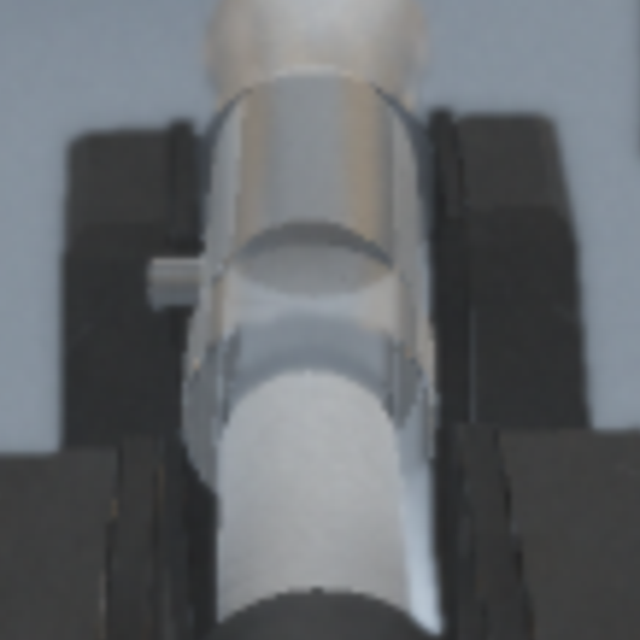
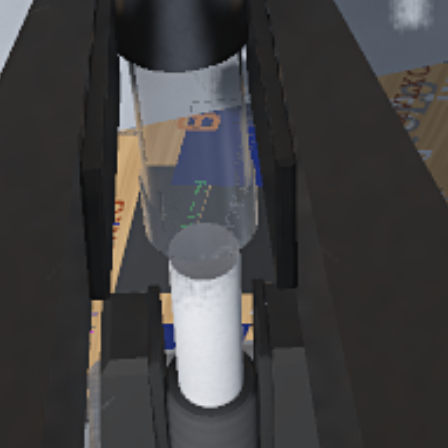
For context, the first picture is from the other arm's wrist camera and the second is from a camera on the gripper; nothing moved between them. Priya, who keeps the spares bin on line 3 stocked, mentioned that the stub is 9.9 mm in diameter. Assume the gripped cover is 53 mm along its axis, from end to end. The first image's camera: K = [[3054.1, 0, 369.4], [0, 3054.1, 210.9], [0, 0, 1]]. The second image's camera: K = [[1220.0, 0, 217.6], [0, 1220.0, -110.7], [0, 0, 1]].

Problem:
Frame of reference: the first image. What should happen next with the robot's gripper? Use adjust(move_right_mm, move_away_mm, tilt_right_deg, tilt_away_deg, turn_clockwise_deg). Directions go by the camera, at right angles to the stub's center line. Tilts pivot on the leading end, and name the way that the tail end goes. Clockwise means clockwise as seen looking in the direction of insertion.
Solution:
adjust(0.0, -2.1, -2, 6, 0)
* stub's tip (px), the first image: x=309, y=452
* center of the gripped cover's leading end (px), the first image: x=308, y=422
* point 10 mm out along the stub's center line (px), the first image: x=306, y=379
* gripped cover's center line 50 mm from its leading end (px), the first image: x=317, y=69
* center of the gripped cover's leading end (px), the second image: x=201, y=221
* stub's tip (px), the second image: x=203, y=251
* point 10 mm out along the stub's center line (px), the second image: x=201, y=201
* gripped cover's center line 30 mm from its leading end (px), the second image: x=182, y=34
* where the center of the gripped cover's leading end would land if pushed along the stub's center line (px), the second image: x=204, y=263
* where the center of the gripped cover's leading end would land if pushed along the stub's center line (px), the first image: x=311, y=486
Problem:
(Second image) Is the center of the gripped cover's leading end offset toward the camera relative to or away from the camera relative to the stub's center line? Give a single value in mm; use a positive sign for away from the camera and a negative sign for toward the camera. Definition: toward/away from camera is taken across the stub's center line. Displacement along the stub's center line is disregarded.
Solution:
-2
